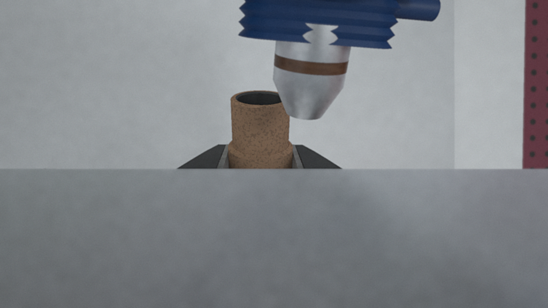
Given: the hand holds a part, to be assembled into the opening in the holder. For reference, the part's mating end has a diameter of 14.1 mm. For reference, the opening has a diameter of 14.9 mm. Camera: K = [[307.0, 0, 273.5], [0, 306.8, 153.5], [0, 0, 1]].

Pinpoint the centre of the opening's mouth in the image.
(260, 97)
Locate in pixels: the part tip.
(304, 113)
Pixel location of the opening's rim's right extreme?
(284, 98)
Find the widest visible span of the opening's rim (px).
47 px
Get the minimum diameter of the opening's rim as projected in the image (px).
13 px
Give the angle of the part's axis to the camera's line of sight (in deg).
72°
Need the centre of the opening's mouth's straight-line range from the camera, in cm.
9.9 cm
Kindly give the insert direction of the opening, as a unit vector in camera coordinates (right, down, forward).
[-0.02, 0.90, 0.44]
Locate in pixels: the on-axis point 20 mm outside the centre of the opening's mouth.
(260, 29)
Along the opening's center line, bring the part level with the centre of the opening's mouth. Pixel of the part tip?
(302, 142)
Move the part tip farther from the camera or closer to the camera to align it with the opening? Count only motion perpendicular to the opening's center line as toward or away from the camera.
Farther
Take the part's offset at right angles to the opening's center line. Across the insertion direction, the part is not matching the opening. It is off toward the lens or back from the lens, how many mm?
Toward the lens, 33.9 mm.
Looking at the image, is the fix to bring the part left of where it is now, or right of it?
The fix is to bring it left.
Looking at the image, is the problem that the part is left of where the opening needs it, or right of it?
It's right of it.
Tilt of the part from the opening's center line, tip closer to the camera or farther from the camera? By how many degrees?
0°
